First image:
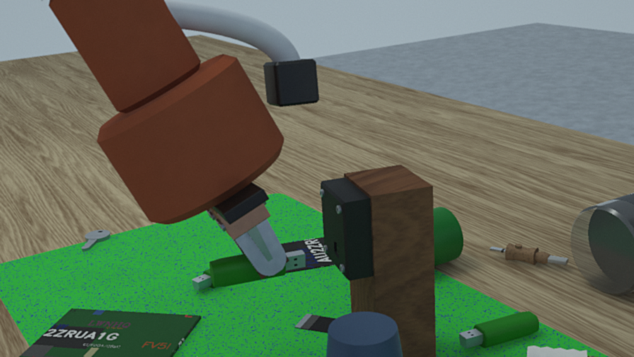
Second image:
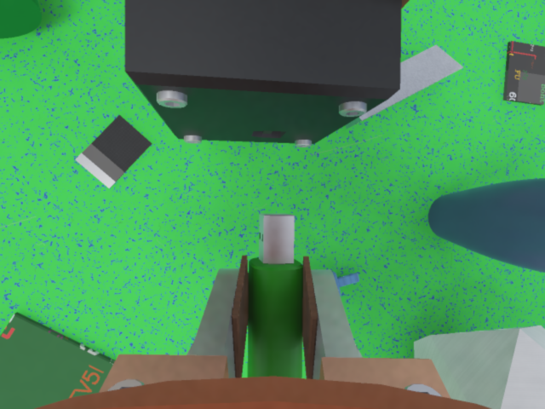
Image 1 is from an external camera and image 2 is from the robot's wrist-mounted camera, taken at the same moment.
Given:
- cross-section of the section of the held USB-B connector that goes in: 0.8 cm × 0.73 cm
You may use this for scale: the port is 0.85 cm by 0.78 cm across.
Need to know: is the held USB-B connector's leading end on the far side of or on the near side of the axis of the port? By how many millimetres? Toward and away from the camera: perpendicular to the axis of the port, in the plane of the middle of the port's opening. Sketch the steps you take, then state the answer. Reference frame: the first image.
The first image: tip at [303, 257], port at [336, 249]
The second image: tip at [275, 214], port at [267, 134]
Let g be the gap along the axis, d the offset away from the first image's camera, and s the offset downward in the first image
s ≈ 1.2 mm
In the first image it looks 18.5 mm out along the axis: 0.96 g + 0.28 d = 18.5
In the second image it looks 2.1 mm across the axis (right is positive): -0.96 d + 0.29 s = 2.1
Solving: g = 19.8 mm, d = -1.8 mm
Answer: Near side, 1.8 mm
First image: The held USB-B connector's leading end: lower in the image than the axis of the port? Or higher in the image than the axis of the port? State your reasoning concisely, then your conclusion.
Tip at [303, 257], port at [336, 249]
Gap along the axis ≈ 19.8 mm
Pushed straight in, it lands at [337, 251]
Its miss has a component of 2.1 px toward the bottom of the picture
Scale that way ≈ 1.8 px/mm
Offset = 2.1 / 1.8 = 1.2 mm
Answer: Lower
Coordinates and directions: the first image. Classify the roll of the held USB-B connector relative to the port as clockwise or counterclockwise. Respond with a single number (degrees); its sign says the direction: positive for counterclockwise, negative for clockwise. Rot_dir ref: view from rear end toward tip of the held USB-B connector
-5
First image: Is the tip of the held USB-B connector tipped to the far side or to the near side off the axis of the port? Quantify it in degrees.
0°
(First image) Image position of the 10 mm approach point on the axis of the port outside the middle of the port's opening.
[319, 252]
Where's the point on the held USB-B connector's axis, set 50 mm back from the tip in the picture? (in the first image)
[214, 273]
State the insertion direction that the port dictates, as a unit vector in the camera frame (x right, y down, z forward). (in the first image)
[0.95, -0.15, 0.27]
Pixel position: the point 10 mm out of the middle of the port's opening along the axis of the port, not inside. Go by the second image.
[267, 174]
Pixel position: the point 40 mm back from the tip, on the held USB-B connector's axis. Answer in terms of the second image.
[273, 371]
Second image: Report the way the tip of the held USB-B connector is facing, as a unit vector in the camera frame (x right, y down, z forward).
[0.01, -1.00, -0.02]
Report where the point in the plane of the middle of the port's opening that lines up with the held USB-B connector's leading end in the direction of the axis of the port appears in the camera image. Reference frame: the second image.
[276, 135]
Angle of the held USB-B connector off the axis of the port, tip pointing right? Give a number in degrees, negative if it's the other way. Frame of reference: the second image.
0
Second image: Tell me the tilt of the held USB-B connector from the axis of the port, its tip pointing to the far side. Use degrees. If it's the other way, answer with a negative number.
0
